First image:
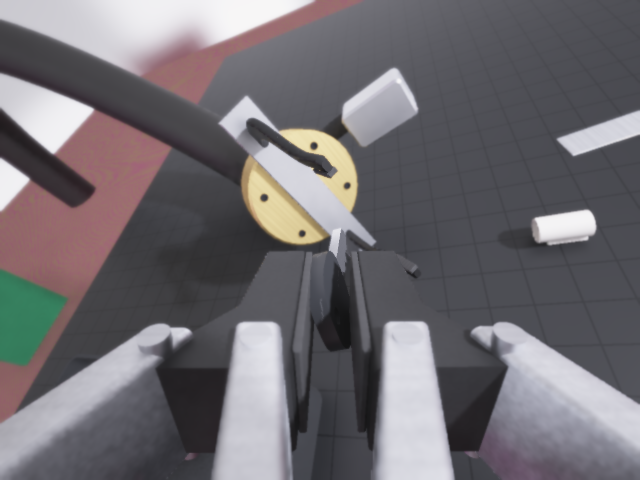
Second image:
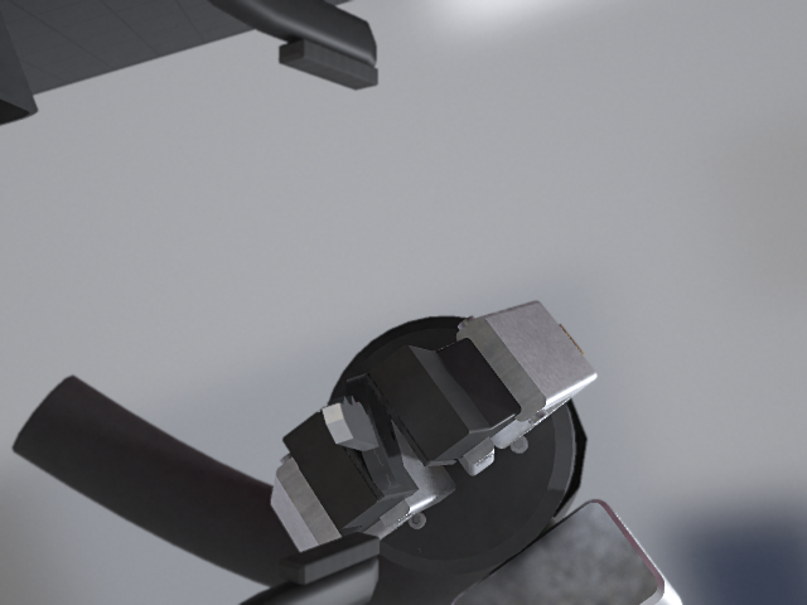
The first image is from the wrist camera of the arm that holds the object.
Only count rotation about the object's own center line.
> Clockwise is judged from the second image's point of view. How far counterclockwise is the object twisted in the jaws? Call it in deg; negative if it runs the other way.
-17.8

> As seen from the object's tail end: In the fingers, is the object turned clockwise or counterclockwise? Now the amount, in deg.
17.8° counterclockwise
